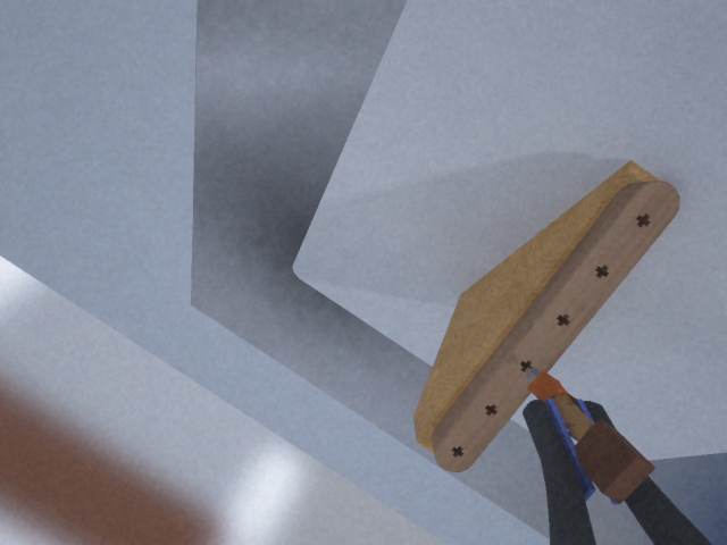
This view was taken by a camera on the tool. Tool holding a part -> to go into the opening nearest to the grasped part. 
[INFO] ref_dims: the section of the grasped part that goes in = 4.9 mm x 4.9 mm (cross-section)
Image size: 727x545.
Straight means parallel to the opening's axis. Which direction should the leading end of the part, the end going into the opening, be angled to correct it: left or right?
right
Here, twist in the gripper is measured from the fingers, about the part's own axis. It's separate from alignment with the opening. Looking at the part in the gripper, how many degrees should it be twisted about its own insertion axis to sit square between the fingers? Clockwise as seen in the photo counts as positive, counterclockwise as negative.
-30.8°
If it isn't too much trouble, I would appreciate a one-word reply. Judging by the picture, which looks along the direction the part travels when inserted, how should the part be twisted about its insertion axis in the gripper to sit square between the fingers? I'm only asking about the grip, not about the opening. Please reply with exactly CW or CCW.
CCW
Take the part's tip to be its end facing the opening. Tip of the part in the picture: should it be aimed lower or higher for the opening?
lower
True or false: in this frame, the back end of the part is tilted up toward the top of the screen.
False
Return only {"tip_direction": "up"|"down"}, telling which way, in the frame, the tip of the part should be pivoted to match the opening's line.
{"tip_direction": "down"}
